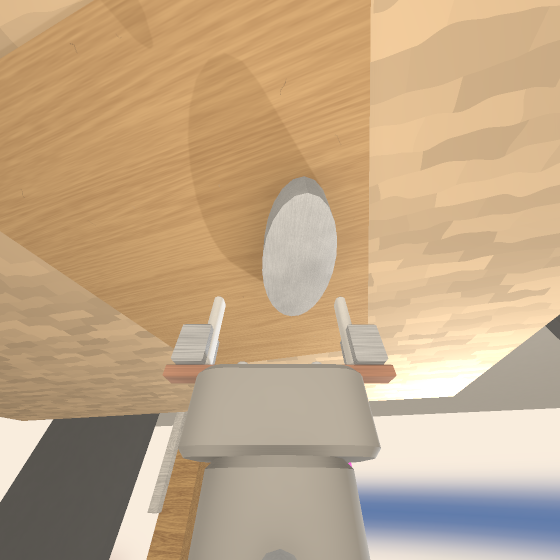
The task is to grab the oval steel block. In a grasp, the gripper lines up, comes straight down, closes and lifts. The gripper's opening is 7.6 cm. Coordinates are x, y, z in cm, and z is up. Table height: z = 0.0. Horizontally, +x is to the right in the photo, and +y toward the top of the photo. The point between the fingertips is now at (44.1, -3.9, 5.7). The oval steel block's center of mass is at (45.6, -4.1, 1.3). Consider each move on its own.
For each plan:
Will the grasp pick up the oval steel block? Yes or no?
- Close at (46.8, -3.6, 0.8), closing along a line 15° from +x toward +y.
No
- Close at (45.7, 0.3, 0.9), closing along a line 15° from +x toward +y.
No
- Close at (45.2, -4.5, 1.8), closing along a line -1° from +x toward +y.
Yes
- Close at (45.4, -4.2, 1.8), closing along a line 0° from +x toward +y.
Yes
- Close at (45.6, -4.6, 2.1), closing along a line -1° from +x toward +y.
Yes
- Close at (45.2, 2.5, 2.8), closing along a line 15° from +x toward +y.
No
